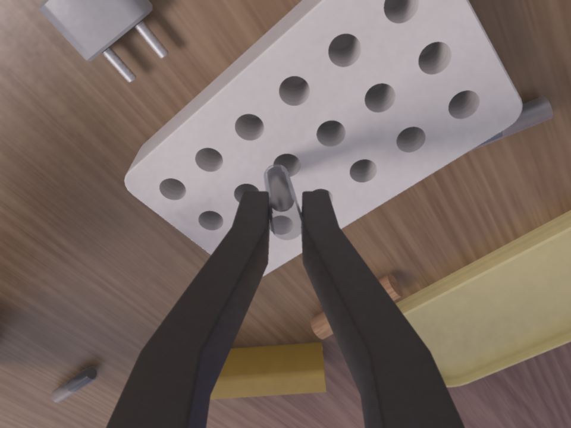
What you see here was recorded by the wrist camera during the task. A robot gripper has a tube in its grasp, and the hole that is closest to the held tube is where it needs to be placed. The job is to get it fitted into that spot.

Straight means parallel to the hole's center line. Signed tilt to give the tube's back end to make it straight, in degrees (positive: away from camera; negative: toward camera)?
+14°

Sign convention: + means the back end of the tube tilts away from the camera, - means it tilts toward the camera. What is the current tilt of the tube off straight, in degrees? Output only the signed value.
-14

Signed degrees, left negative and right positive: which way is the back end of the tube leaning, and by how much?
+5°

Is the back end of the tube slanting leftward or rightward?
It slants rightward.

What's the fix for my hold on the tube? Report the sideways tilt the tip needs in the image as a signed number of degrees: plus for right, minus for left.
5°

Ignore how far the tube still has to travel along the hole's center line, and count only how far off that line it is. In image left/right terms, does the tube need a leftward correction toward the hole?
No

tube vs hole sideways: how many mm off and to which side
5 mm, left

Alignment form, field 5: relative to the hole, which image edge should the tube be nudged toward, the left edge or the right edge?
Right edge
